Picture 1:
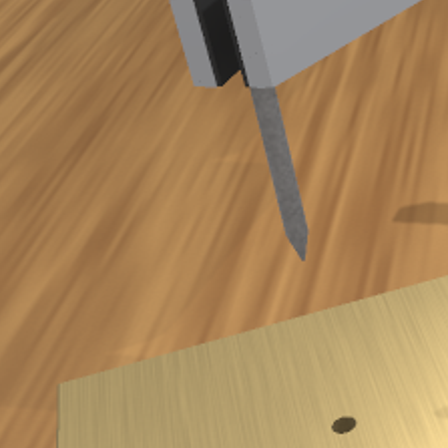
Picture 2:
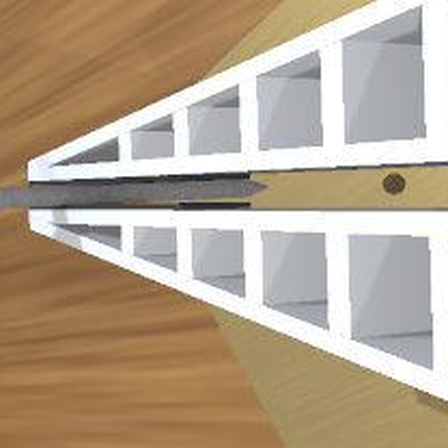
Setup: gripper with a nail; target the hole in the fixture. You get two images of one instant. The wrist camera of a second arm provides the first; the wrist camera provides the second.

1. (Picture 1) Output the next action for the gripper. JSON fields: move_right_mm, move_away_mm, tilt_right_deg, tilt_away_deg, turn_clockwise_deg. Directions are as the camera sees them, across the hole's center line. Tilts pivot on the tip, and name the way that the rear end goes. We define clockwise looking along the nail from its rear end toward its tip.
{"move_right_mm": -0.1, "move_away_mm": -0.2, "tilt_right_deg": -1, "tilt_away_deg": 0, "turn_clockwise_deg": 0}
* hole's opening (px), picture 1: (344, 424)
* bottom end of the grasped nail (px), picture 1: (303, 259)
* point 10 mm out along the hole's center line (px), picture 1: (330, 368)
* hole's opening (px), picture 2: (393, 183)
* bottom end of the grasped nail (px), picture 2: (266, 187)
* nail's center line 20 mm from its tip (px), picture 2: (160, 191)
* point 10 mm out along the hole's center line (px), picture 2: (349, 185)
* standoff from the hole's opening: 27.4 mm
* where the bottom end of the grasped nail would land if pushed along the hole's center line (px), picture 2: (395, 183)
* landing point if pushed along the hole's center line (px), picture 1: (344, 424)
